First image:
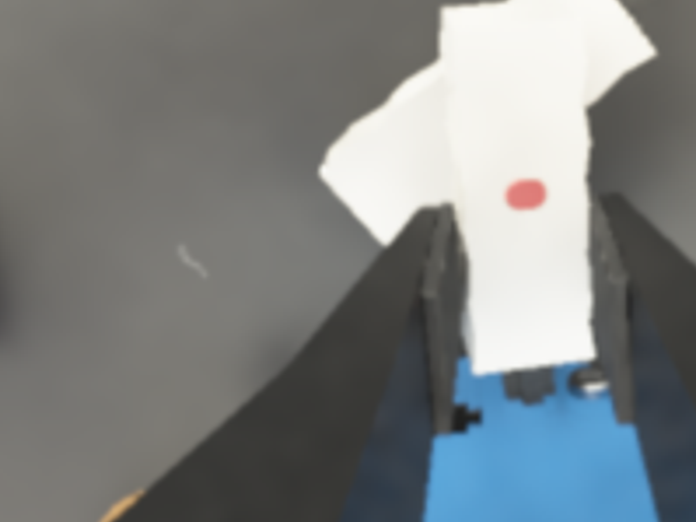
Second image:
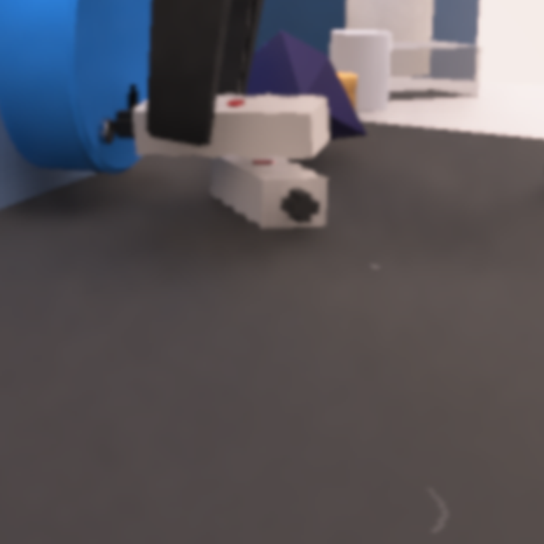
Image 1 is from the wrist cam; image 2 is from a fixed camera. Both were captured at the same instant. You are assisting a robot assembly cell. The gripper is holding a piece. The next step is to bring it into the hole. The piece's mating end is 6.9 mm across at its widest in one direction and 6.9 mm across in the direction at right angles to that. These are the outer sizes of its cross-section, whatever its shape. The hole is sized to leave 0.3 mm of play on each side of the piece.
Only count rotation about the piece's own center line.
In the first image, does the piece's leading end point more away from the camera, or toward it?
Away
